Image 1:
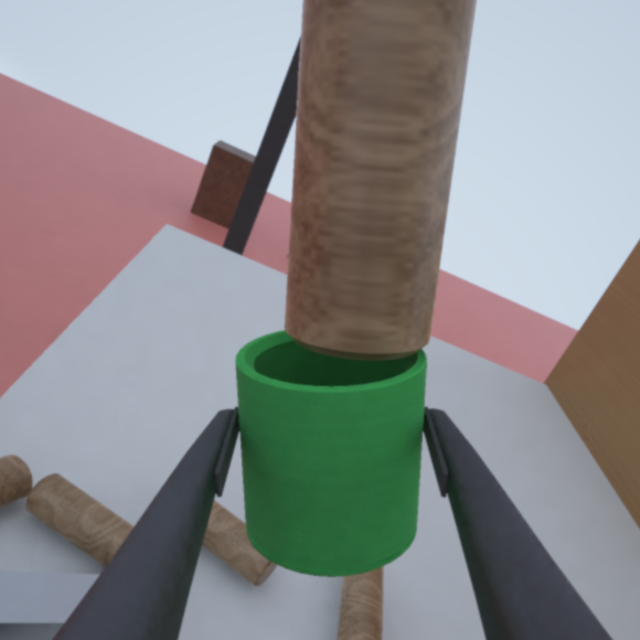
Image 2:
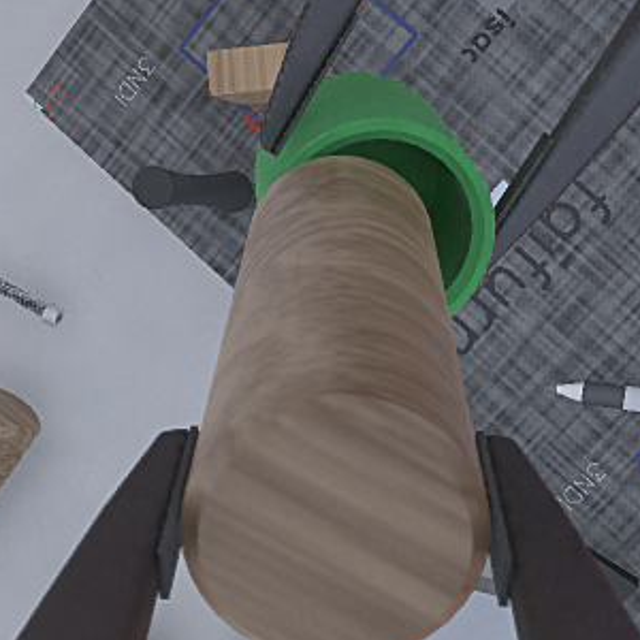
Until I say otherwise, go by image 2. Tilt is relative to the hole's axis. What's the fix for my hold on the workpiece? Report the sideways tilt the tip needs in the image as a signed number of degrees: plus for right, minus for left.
-5°
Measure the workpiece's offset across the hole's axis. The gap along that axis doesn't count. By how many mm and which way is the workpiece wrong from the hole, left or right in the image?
7 mm left
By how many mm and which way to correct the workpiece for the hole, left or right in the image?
7 mm right
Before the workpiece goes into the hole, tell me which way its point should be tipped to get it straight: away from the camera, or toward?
Toward
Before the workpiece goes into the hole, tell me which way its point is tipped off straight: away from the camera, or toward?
Away
